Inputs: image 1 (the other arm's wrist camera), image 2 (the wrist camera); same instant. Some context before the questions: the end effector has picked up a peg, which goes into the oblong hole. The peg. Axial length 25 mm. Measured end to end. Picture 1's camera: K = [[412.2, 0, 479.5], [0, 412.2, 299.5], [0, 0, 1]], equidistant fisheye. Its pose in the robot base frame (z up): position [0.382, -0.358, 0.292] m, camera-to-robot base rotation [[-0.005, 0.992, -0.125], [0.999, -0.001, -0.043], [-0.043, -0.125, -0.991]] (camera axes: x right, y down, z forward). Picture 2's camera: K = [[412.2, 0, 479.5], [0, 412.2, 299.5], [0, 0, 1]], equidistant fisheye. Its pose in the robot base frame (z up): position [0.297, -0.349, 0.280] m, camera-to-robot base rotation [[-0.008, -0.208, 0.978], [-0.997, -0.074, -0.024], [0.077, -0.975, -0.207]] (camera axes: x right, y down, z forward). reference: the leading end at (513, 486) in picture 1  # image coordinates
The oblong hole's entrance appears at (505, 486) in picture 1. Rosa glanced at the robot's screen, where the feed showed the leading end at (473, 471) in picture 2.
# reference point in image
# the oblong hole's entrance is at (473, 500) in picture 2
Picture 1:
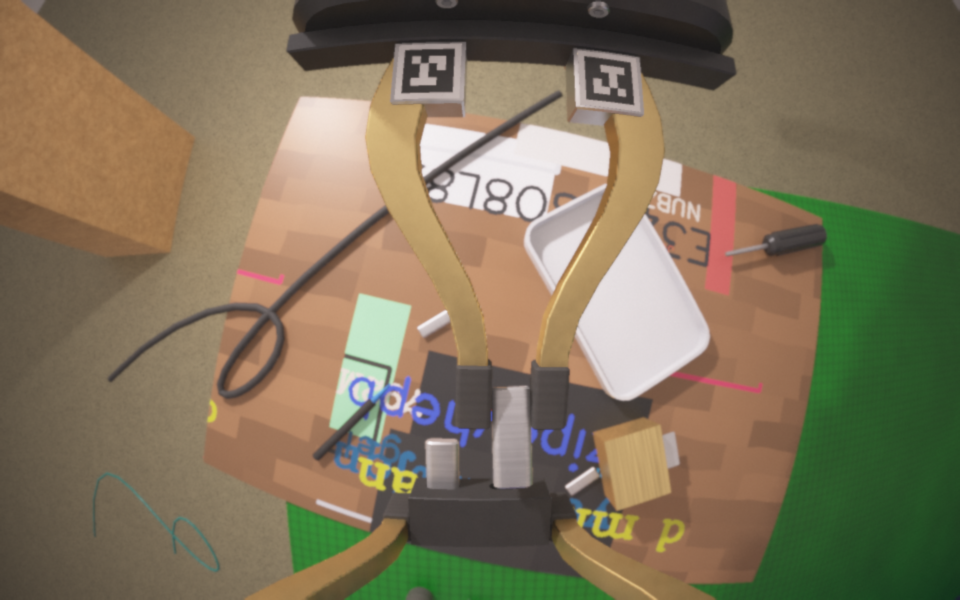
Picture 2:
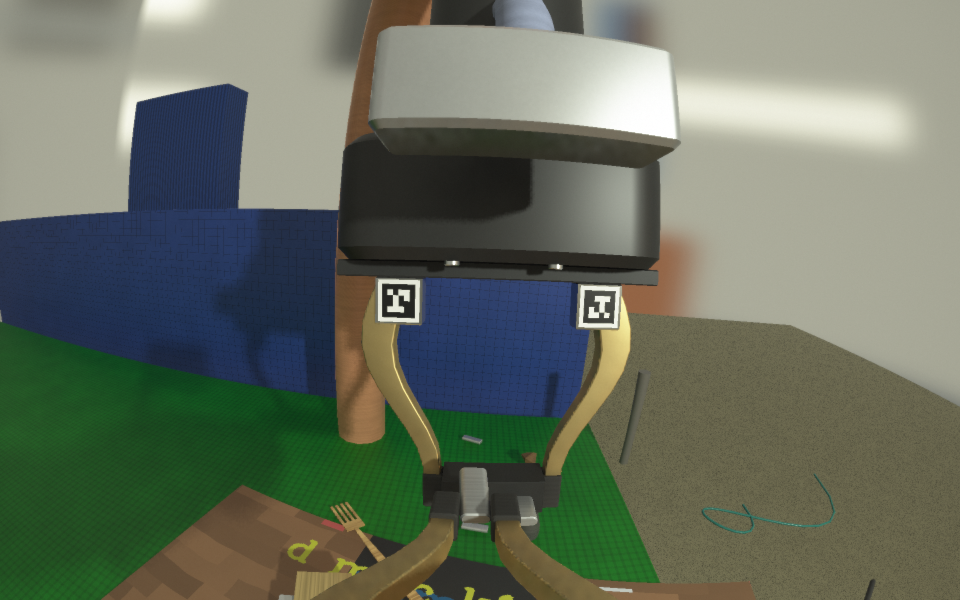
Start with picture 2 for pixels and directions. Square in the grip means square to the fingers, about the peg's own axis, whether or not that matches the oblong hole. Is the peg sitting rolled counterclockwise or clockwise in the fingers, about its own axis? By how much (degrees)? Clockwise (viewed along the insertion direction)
Clockwise, 2 degrees
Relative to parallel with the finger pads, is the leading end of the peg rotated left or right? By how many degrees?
Left, 3 degrees
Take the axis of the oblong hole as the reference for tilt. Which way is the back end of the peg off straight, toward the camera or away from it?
Away from the camera, by 8°.
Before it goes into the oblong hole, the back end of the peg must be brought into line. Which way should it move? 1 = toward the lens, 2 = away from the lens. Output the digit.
1
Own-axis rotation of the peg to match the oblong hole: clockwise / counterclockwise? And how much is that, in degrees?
Counterclockwise, 1 degree
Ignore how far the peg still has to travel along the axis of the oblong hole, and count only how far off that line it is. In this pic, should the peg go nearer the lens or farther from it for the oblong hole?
Farther
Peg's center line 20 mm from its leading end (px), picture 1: (510, 406)
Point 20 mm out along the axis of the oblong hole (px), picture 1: (507, 421)
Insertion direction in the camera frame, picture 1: [0.00, 1.00, -0.01]
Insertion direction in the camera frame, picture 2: [-0.02, -0.10, 1.00]
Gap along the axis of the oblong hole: 8.3 mm
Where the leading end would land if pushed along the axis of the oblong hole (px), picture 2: (473, 460)
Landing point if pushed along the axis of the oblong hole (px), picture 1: (512, 515)
